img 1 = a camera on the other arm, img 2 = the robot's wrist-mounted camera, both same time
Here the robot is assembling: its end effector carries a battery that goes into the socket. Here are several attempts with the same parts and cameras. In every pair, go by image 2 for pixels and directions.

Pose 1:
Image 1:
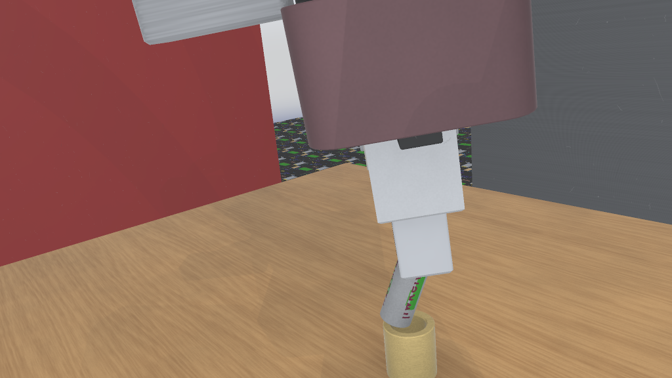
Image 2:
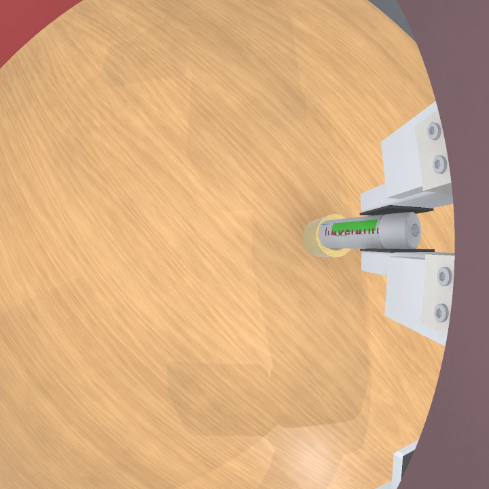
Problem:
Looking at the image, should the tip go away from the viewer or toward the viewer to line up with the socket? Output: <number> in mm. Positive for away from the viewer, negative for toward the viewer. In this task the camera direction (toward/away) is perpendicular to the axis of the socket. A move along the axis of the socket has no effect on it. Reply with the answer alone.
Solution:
+5.7
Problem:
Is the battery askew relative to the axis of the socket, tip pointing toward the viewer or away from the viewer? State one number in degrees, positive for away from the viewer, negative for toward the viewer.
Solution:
-20
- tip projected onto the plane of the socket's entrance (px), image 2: (326, 234)
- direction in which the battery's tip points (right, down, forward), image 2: [-0.42, 0.00, 0.91]

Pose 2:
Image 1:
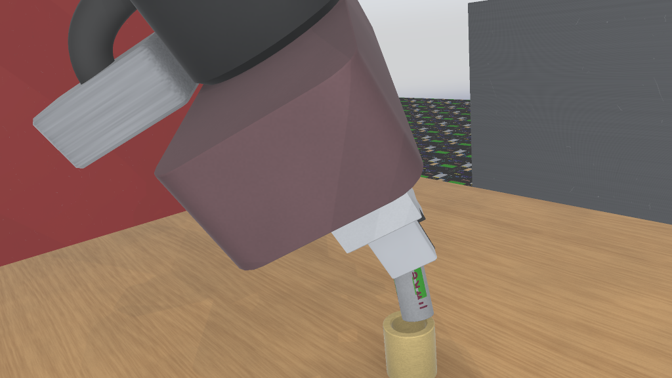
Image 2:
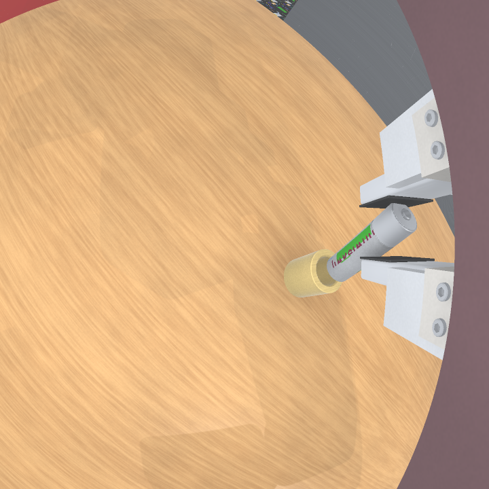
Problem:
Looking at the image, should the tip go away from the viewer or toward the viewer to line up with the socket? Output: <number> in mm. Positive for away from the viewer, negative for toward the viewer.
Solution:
-4.4
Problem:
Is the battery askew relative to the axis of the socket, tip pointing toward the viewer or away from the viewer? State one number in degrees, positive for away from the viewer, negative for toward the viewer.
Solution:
+5
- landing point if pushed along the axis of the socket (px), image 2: (334, 270)
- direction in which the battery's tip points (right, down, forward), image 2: [-0.26, 0.48, 0.84]
